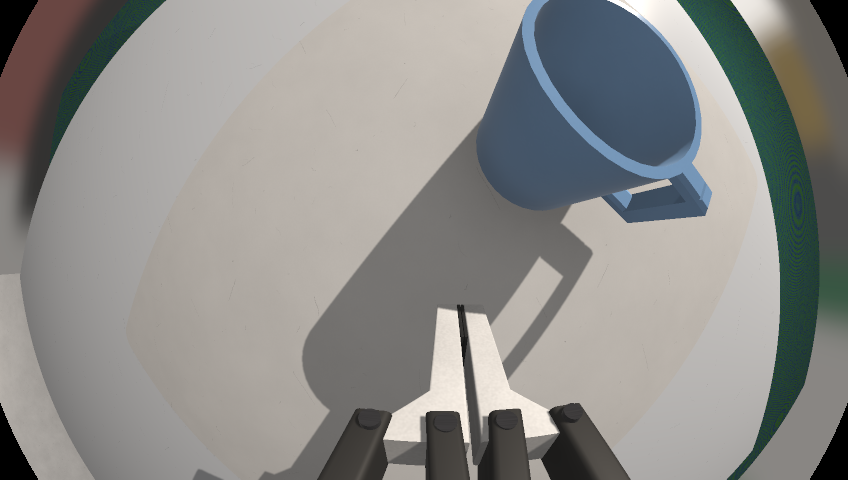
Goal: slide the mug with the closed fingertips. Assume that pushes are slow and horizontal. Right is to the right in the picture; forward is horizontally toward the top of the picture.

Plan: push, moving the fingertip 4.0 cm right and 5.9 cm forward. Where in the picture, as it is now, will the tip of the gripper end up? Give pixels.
[564, 155]

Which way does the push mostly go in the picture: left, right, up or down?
up

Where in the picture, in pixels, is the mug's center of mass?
[575, 133]

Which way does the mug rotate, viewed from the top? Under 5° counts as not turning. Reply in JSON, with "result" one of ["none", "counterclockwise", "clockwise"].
{"result": "none"}
